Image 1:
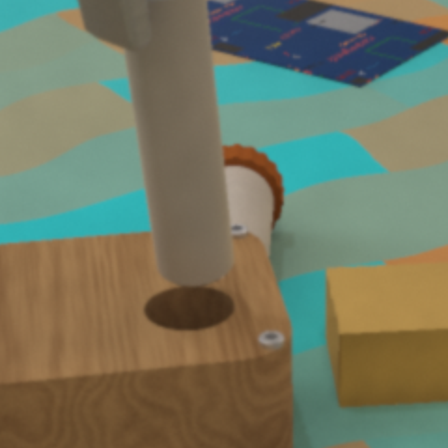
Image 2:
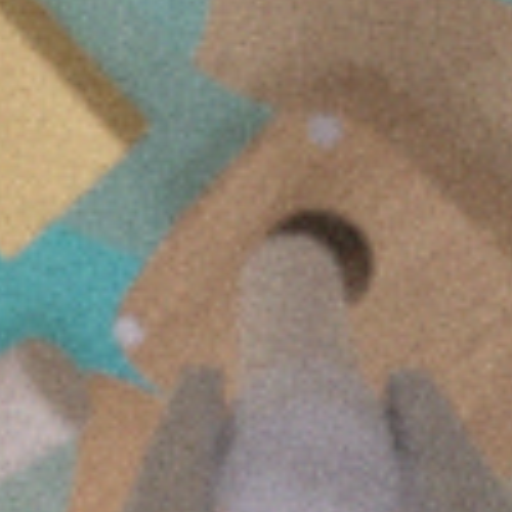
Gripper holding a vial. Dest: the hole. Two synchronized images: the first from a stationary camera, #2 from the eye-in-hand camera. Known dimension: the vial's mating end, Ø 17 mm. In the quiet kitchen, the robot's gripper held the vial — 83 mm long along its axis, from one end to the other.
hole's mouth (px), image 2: [316, 264]
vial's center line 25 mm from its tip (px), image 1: [183, 169]
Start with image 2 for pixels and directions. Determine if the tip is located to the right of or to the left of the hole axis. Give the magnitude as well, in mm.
3.0 mm left
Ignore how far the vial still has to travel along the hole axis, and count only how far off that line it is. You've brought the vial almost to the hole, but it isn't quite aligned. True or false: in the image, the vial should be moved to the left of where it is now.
False
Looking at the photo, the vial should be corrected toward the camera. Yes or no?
Yes
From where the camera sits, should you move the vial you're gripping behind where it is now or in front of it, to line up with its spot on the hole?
In front
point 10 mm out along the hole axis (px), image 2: [309, 283]
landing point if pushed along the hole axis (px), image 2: [297, 265]
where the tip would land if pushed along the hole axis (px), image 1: [197, 301]
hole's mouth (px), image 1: [189, 307]
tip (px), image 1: [196, 265]
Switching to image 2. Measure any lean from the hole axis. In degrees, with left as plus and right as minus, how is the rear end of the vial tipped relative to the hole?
-8°
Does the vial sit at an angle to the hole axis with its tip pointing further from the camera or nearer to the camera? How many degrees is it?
7 degrees further
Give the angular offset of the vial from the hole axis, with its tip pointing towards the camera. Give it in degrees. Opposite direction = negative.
-7
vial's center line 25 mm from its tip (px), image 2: [294, 328]
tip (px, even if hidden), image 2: [290, 282]
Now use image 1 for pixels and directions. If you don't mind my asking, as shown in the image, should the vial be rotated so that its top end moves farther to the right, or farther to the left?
Its top end should move 3° farther to the right.
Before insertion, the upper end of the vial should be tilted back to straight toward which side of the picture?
Right
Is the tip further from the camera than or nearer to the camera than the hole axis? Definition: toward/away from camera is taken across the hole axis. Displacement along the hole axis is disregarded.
further
